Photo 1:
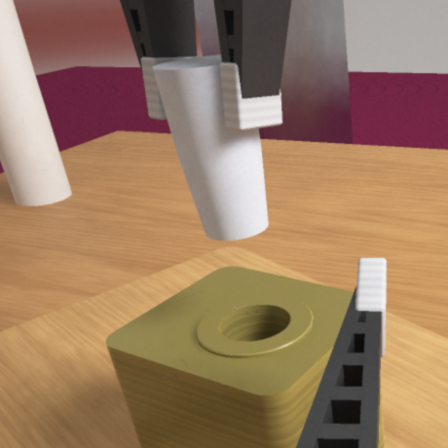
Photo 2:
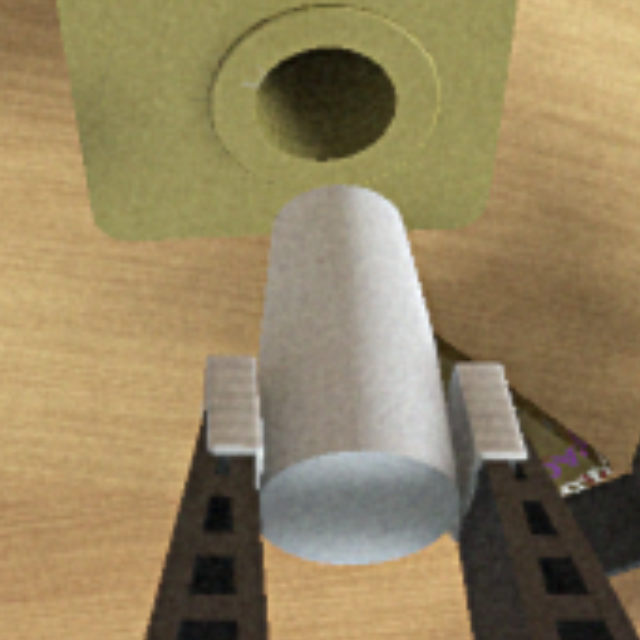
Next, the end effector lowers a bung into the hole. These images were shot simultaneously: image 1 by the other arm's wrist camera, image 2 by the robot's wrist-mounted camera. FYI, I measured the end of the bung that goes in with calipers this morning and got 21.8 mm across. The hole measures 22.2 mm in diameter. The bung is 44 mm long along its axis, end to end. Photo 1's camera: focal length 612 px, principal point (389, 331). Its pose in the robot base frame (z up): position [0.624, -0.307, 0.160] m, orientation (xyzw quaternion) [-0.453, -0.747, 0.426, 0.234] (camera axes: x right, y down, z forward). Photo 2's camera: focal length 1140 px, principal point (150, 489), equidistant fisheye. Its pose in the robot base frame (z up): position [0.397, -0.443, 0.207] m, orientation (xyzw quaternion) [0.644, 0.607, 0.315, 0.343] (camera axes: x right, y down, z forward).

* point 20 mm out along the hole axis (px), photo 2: (339, 189)
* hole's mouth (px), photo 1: (255, 322)
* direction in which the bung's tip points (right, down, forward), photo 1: [0.08, 0.85, 0.52]
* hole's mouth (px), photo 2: (325, 106)
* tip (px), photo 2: (337, 234)
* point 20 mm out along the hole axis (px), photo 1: (244, 263)
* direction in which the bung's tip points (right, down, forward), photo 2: [0.05, -0.83, 0.56]
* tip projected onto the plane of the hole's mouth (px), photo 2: (316, 101)
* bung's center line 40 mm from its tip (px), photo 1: (204, 79)
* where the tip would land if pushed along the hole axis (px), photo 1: (253, 319)
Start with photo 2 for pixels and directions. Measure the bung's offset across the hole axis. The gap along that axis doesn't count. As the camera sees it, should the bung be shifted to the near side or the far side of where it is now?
the far side
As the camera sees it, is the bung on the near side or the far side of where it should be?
the near side
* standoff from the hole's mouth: 30.4 mm
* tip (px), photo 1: (237, 228)
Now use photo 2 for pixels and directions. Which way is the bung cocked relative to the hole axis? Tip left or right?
right
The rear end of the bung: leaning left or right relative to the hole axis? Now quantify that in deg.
left, 2.5°
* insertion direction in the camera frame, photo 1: [0.04, 0.85, 0.53]
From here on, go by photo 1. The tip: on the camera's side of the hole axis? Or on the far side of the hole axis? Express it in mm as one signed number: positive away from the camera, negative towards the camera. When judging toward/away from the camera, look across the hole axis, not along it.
1.6
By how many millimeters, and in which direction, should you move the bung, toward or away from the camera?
1.6 mm toward the camera
